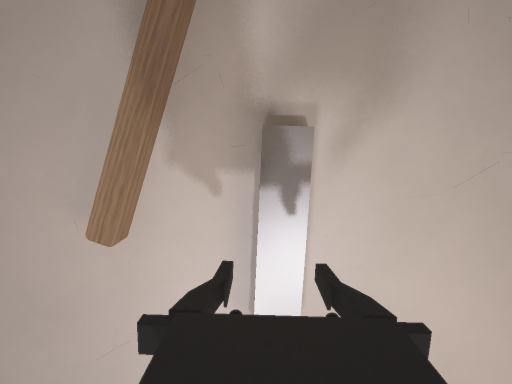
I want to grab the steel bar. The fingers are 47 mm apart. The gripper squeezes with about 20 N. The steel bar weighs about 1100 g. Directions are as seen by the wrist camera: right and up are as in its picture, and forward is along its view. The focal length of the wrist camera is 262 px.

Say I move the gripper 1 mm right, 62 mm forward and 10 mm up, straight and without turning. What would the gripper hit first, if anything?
The steel bar

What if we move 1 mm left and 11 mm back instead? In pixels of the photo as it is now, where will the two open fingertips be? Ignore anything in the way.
(228, 275) and (317, 278)

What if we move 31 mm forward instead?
(237, 256) and (304, 257)
